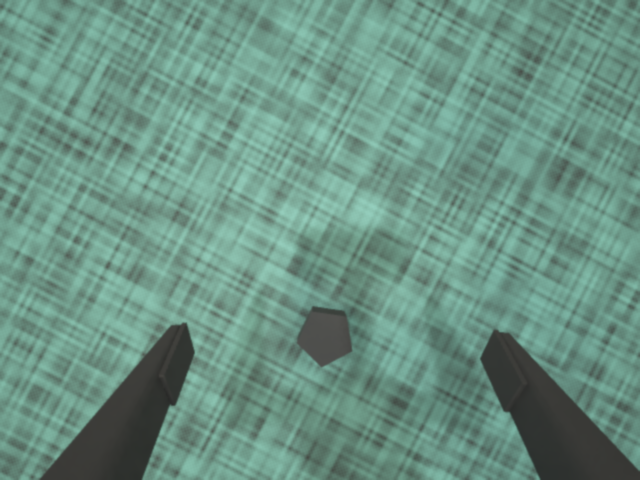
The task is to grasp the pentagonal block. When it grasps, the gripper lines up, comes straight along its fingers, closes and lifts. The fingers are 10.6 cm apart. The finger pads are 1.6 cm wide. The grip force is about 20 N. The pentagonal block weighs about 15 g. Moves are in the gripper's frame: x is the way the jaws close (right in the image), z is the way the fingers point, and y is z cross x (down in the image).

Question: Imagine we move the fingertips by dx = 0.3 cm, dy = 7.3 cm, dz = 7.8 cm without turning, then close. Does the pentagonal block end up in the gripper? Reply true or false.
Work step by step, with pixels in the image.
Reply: Open fingertips: (253, 315) and (410, 319)
Their height above the table: 0.7 cm
Way in: clear.
The fingers overlap it by 2.0 cm from their tips.
Width at the pads: 3.6 cm
Once gripped, the pads press on it about 10° from head-on.
Weight: about 15 g
Center of mass: (325, 333)
The pads can hold that.
Answer: true

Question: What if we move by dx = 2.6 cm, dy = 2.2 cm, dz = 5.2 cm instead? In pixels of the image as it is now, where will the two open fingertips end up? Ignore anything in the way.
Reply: (280, 286) and (481, 291)

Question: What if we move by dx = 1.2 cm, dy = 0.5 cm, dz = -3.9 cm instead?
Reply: (195, 466) and (580, 472)

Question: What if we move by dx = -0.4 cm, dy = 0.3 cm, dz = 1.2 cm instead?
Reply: (192, 318) and (461, 325)

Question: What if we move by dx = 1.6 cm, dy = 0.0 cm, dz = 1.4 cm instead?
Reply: (242, 309) and (510, 316)

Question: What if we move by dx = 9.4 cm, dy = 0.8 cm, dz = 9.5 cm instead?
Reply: (398, 224) and (570, 229)

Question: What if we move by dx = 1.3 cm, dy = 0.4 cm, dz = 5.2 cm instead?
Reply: (253, 258) and (467, 264)

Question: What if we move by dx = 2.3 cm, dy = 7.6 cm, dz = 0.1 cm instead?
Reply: (269, 440) and (484, 443)

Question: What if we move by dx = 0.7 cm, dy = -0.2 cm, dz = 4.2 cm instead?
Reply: (235, 260) and (465, 266)
